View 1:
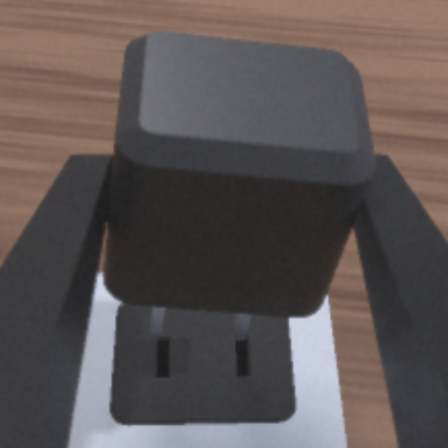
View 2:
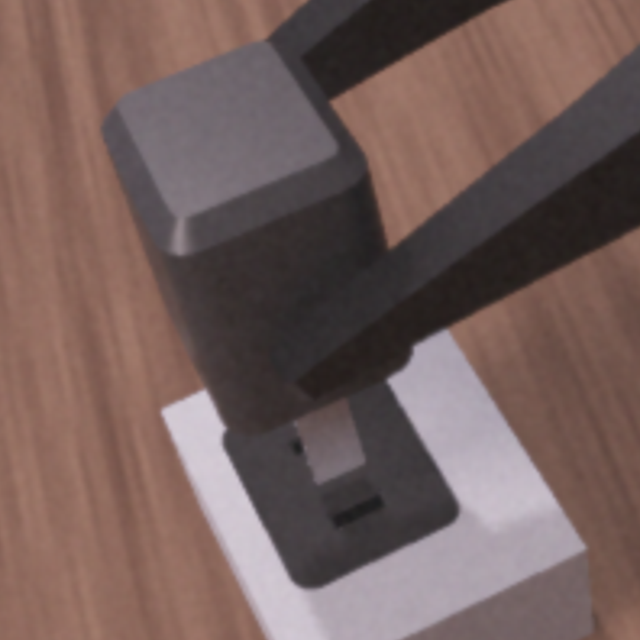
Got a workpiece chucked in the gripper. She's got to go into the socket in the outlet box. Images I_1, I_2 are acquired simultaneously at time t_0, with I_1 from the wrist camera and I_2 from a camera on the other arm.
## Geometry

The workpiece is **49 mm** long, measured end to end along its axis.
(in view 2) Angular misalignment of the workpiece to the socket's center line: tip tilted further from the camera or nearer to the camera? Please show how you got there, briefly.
If it were straight, the workpiece would be seen about 37° from end-on
It's seen about 44° from end-on
Its back end leans 44 - 37 = 7° further from the camera, so its tip points nearer to the camera
Answer: nearer

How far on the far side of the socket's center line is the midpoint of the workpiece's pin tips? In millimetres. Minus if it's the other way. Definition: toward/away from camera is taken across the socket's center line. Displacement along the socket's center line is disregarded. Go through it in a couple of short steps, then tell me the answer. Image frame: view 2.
View 2: tip at [322, 438], socket at [337, 472]
View 1: tip at [197, 320], socket at [202, 356]
Let g be the gap along the axis, d the offset away from view 2's camera, and s the offset to the right in view 2
s ≈ -0.7 mm
In view 2 it looks 4.6 mm out along the axis: 0.58 g + 0.82 d = 4.6
In view 1 it looks -0.6 mm across the axis (right is positive): 0.98 d - 0.2 s = -0.6
Solving: g = 9.0 mm, d = -0.8 mm
Answer: -0.8

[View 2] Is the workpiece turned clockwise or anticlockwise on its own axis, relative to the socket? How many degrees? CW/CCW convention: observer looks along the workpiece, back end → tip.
clockwise, 1°
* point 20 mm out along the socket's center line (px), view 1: [200, 282]
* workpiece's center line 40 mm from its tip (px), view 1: [237, 140]
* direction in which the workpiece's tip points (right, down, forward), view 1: [-0.14, 0.72, 0.68]
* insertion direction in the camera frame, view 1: [0.00, 0.72, 0.69]
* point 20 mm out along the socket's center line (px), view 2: [310, 377]
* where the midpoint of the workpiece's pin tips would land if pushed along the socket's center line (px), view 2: [333, 479]
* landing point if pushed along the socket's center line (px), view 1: [198, 351]
